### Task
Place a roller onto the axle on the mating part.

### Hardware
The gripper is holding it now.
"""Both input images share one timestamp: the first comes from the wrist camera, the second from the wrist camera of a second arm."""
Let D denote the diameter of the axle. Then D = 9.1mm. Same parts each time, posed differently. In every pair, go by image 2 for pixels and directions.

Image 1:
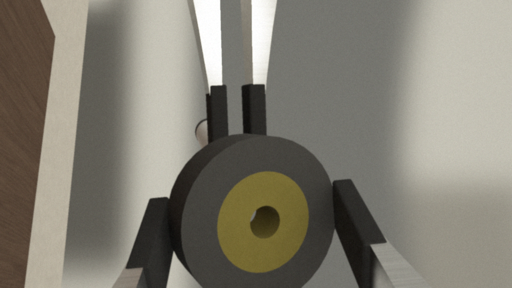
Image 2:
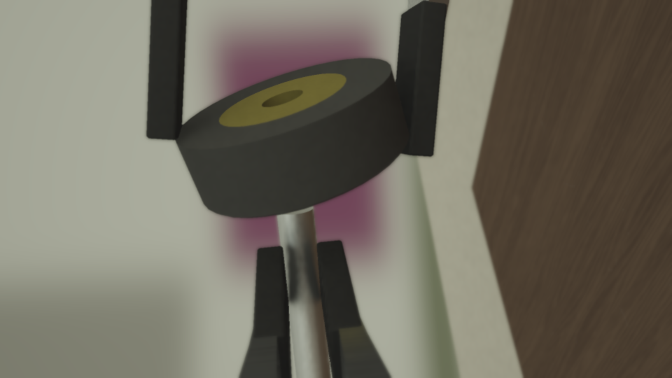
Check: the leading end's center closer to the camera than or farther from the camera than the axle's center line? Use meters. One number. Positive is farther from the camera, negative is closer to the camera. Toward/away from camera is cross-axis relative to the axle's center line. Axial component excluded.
0.0003
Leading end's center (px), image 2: (305, 162)
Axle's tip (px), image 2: (294, 209)
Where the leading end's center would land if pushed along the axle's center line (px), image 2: (309, 207)
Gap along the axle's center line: 0.0109 m

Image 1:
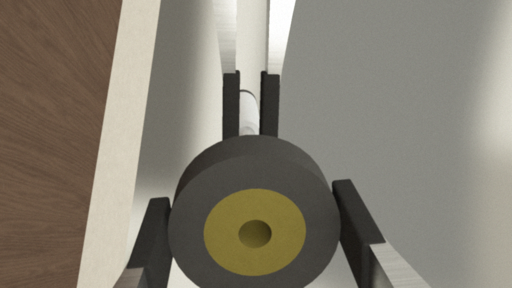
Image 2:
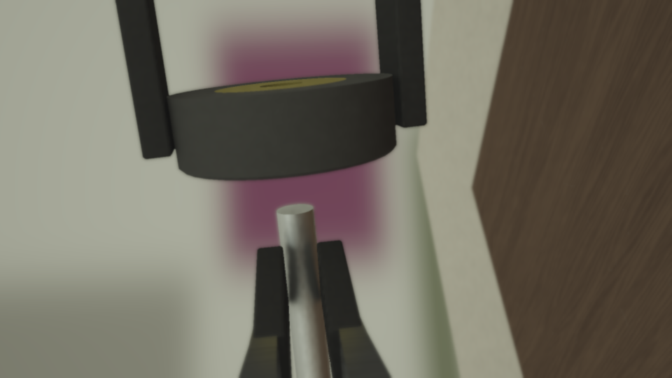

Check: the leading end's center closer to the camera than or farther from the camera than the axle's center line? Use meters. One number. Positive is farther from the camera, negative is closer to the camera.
0.0000
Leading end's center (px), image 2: (288, 155)
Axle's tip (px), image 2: (294, 209)
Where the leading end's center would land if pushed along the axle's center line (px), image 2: (294, 209)
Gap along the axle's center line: 0.0132 m

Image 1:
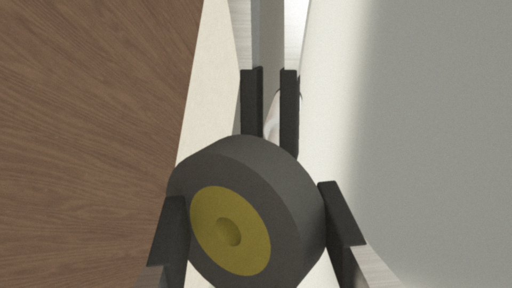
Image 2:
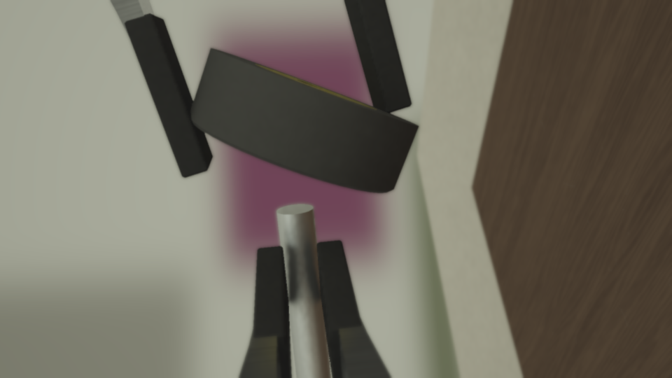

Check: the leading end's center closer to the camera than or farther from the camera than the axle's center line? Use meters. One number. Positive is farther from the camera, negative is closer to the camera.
0.0013
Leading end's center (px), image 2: (293, 152)
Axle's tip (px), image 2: (294, 209)
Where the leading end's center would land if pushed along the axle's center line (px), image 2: (299, 207)
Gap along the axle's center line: 0.0134 m

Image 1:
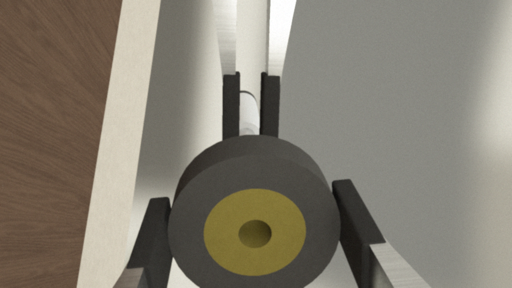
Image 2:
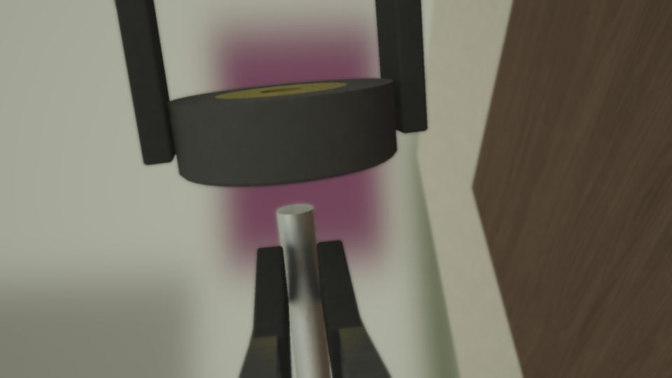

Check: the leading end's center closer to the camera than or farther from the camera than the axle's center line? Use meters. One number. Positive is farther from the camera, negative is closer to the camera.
-0.0002
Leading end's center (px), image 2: (289, 160)
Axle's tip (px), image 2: (294, 209)
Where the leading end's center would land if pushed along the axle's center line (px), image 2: (295, 209)
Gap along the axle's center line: 0.0120 m

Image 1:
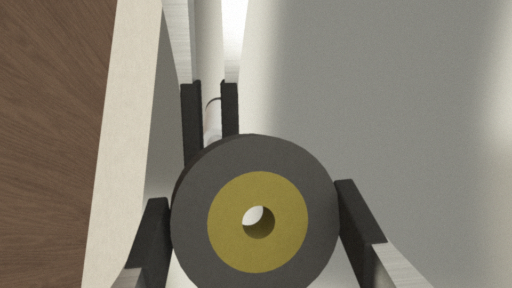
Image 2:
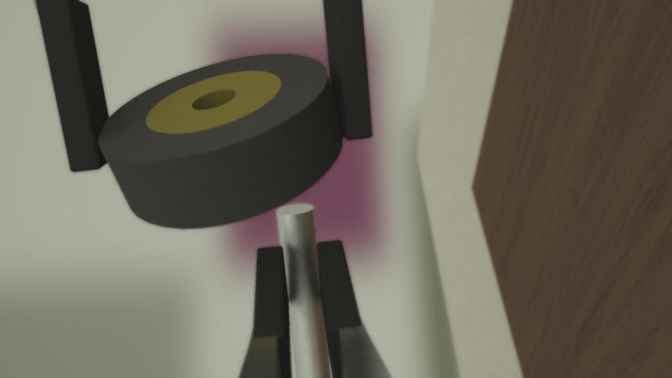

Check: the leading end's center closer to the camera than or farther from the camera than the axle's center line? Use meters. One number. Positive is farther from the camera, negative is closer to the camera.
-0.0006
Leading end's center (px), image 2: (236, 163)
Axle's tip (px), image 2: (294, 209)
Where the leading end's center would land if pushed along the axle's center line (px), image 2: (243, 216)
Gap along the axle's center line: 0.0127 m
